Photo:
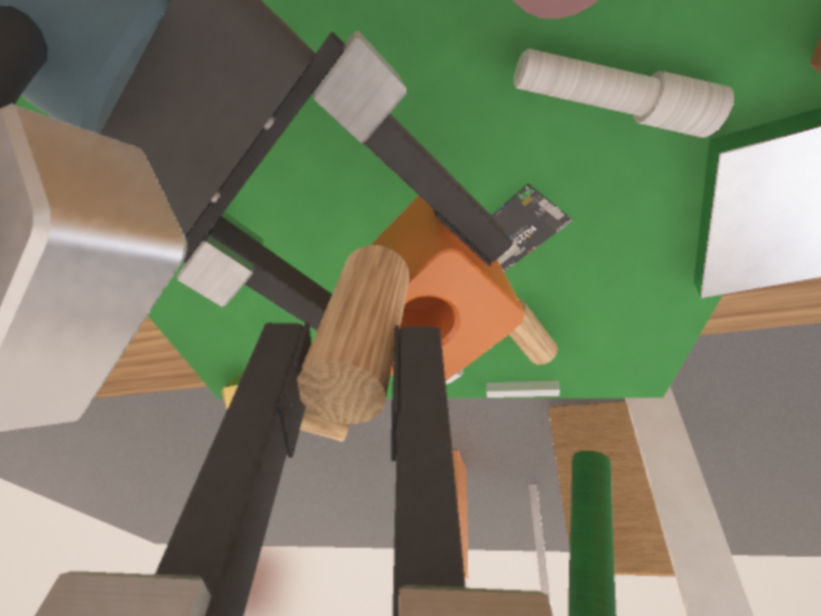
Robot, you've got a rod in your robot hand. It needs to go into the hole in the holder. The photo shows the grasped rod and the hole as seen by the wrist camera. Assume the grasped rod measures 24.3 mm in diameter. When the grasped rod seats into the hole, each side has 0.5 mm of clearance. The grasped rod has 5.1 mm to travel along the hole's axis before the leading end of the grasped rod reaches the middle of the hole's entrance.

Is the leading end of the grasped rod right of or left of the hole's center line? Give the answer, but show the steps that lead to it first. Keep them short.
Leading end at [376, 274], hole at [425, 323]
Gap along the axis ≈ 5.1 mm
Pushed straight in, it lands at [376, 268]
Its miss has a component of 42.1 px left
Scale that way ≈ 2.51 px/mm
Offset = 42.1 / 2.51 = 16.8 mm
So: left
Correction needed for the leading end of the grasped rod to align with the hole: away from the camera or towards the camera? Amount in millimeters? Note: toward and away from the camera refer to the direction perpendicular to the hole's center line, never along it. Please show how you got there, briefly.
Leading end at [376, 274], hole at [425, 323]
Gap along the axis ≈ 5.1 mm
Pushed straight in, it lands at [376, 268]
Its miss has a component of 61.6 px towards the camera
Scale that way ≈ 2.12 px/mm
Offset = 61.6 / 2.12 = 29.1 mm
So: away, 29.1 mm
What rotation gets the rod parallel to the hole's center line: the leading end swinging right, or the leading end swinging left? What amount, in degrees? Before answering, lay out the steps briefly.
Leading end at [376, 274]
50 mm back along its center line: [348, 367]
If it were straight, that would be at [380, 362]
The difference has a component of 32.1 px left
At about 3.52 px/mm, that's 32.1 / 3.52 = 9.1 mm
Its back end leans asin(9.1 / 50) = 10° that way, so its leading end points right
So: left, 10 deg
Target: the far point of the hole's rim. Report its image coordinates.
[427, 347]
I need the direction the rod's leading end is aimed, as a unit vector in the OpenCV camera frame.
[0.14, -0.62, 0.77]
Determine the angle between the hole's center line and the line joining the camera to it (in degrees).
36 deg
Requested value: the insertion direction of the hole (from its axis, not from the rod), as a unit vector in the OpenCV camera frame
[-0.04, -0.59, 0.81]
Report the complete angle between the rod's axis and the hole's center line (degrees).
11 deg
